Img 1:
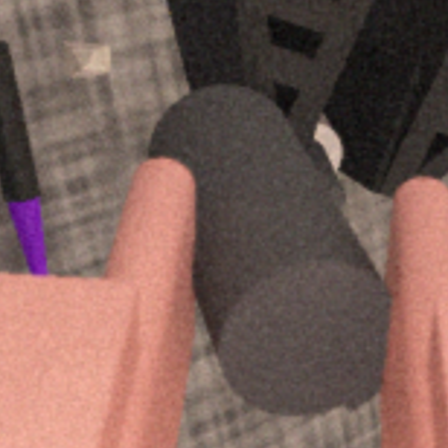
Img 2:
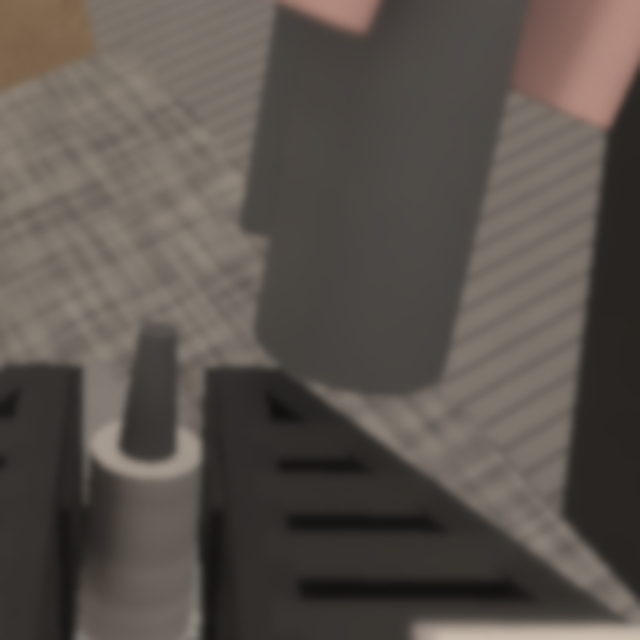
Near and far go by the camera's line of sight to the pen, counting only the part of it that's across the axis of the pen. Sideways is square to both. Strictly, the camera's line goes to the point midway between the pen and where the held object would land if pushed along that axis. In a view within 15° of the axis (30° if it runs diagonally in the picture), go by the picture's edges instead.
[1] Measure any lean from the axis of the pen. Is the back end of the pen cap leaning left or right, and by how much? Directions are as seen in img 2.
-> Right, 3°
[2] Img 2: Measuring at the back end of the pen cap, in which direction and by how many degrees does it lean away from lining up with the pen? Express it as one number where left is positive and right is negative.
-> -3°
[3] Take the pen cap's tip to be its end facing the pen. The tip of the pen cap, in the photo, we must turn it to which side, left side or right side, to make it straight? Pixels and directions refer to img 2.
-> right
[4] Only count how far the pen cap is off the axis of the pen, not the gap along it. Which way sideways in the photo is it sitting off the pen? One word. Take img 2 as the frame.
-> right
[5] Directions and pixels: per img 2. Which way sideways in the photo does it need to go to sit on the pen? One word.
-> left
